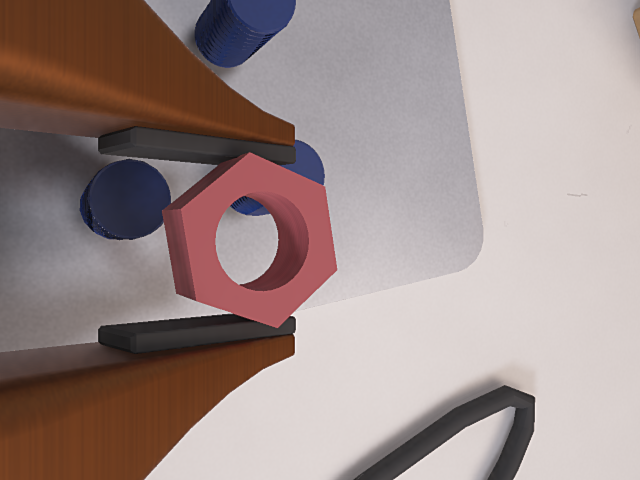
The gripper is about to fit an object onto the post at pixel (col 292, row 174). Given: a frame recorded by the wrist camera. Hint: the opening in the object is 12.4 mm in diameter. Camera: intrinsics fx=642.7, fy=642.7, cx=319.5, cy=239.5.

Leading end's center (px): (236, 239)
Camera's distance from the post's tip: 10.4 cm
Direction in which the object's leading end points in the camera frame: [-0.45, -0.02, 0.89]

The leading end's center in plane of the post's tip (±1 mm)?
No
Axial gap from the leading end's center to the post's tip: 10.0 mm
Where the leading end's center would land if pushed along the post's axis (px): (218, 239)
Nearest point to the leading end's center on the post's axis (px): (317, 168)

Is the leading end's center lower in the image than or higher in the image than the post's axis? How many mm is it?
8.3 mm lower

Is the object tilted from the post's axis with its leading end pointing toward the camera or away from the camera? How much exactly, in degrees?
2.8° toward

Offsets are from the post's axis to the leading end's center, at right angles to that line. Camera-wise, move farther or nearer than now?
Farther
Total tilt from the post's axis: 3.2°
